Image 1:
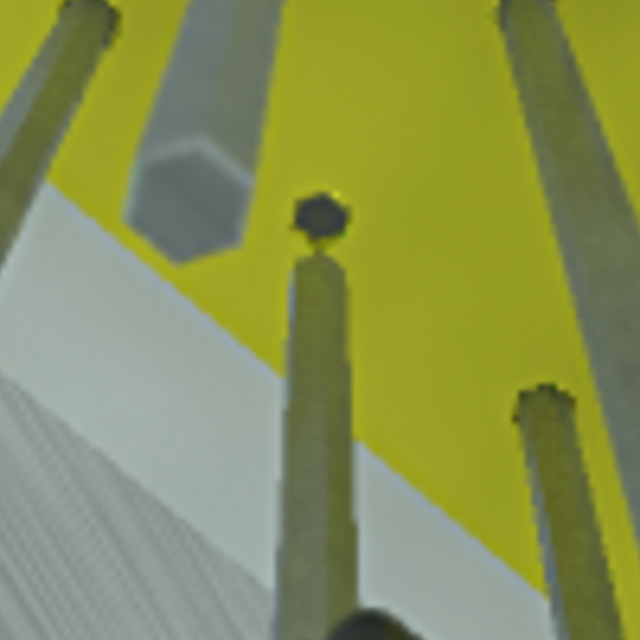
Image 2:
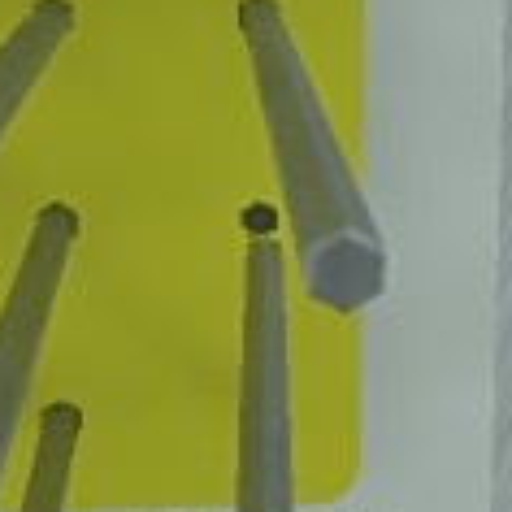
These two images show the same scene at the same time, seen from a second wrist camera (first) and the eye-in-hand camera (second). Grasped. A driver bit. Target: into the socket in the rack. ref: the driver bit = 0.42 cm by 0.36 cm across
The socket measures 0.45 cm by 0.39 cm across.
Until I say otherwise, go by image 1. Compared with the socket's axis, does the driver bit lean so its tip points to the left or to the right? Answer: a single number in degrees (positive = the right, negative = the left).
-1
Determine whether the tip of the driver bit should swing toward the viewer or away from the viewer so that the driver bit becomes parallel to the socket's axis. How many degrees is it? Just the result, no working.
3° toward
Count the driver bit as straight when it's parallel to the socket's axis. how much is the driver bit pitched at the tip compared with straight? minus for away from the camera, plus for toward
-3°
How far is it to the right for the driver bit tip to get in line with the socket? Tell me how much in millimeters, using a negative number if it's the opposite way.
0.0
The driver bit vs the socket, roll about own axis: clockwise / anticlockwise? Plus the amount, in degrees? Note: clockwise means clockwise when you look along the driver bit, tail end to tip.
0°
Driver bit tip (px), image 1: (317, 278)
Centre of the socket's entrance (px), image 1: (321, 221)
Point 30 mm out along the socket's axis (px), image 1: (310, 410)
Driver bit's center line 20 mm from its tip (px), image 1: (317, 397)
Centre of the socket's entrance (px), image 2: (259, 220)
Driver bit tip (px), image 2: (264, 252)
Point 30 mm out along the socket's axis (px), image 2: (276, 327)
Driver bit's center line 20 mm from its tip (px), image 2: (264, 334)
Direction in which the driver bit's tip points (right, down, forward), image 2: [0.00, -0.17, 0.99]
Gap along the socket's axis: 10.5 mm
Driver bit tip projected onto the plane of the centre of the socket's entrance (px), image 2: (259, 220)
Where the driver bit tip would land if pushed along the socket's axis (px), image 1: (321, 221)
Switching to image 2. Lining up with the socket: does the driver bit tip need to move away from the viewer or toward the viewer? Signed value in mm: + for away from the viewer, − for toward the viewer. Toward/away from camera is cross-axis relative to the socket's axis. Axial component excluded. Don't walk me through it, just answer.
0.0
